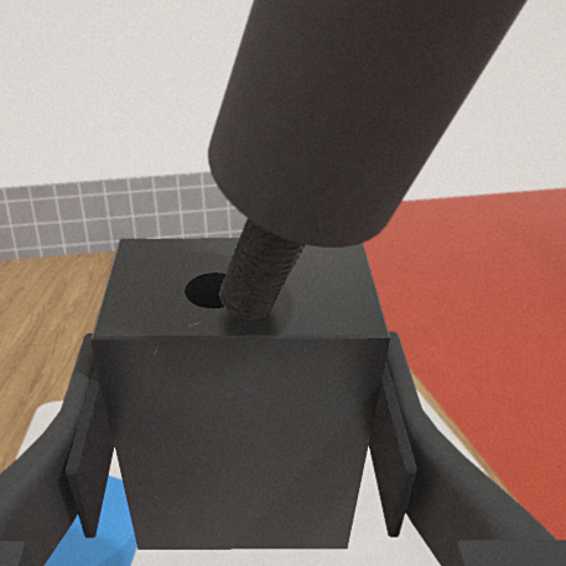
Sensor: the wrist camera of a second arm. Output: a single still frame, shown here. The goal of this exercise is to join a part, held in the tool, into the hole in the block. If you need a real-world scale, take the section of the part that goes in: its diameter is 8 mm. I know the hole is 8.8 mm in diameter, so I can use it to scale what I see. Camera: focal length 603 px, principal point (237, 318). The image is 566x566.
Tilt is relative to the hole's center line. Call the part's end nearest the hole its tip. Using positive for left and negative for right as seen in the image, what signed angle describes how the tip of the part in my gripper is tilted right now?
15°
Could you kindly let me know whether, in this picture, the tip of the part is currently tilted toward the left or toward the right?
The tip is tilted toward the left.
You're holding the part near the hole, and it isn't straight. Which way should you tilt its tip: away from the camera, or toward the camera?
toward
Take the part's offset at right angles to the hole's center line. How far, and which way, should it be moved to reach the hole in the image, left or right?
4 mm left
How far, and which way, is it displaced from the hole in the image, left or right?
4 mm right
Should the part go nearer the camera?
No
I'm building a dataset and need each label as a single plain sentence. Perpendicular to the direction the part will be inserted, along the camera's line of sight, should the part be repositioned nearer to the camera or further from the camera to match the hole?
It should be repositioned further from the camera.
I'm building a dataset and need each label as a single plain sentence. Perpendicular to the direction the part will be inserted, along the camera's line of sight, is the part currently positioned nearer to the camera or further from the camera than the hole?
It is positioned nearer to the camera.
